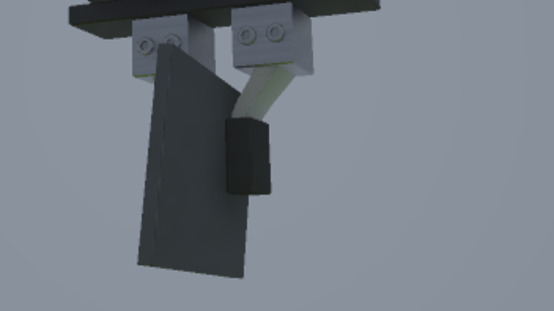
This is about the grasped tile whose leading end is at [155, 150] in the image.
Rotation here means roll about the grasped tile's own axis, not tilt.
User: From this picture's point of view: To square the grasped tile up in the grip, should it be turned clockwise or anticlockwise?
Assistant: Anticlockwise

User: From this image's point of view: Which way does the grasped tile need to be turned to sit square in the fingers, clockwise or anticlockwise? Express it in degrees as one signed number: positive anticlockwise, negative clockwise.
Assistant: 4
